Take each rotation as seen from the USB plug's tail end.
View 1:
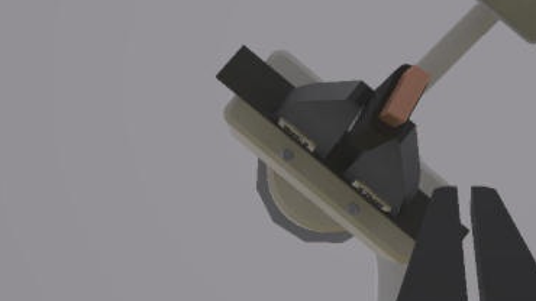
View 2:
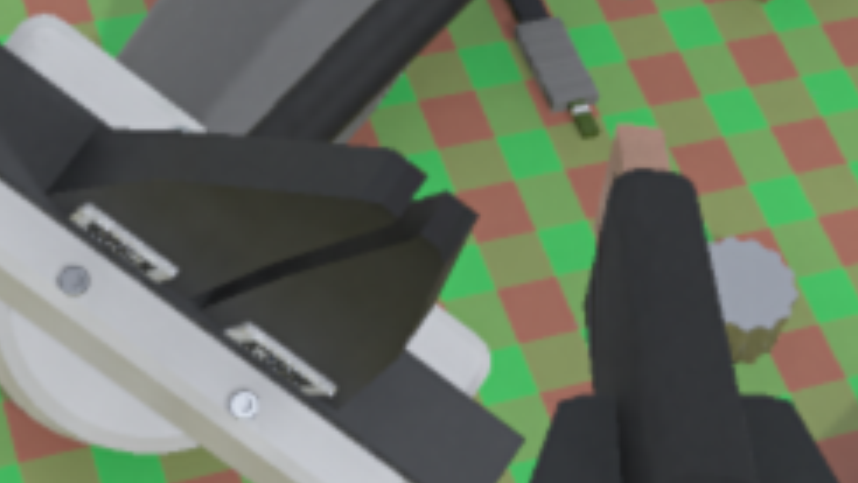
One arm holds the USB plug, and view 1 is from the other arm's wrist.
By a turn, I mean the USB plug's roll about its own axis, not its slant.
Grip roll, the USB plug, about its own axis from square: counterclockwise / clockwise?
Clockwise
